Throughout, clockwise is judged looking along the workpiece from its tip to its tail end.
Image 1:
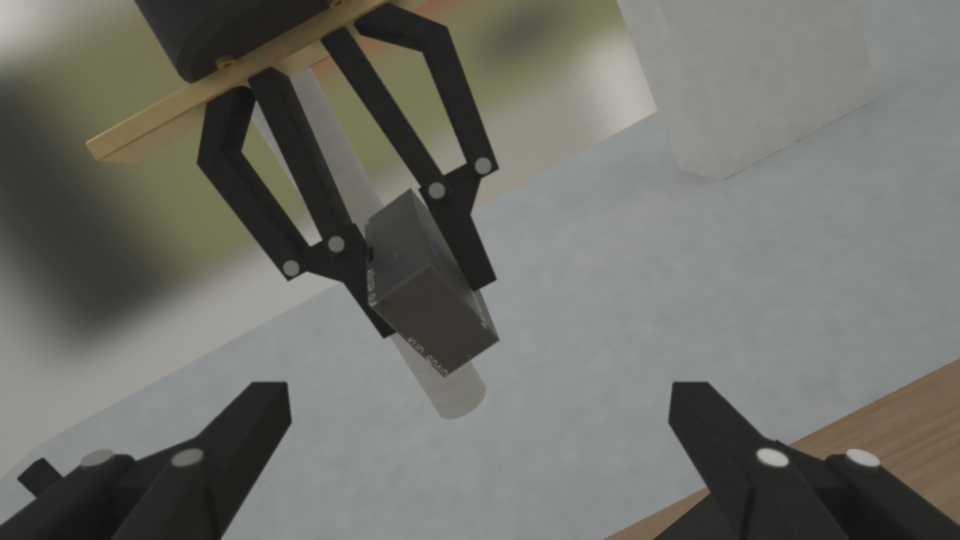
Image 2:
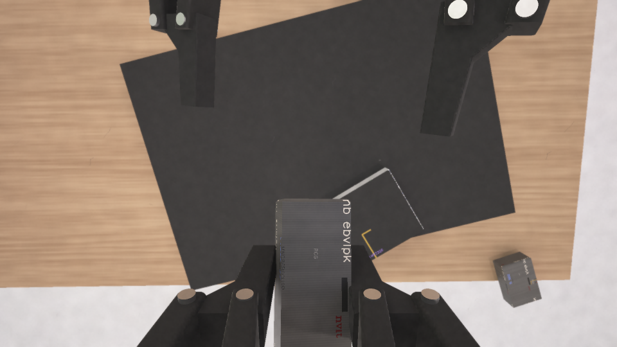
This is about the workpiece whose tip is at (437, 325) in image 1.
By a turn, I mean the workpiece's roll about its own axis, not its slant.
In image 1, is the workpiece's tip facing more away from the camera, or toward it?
toward

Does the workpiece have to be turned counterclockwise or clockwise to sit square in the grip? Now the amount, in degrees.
9° clockwise
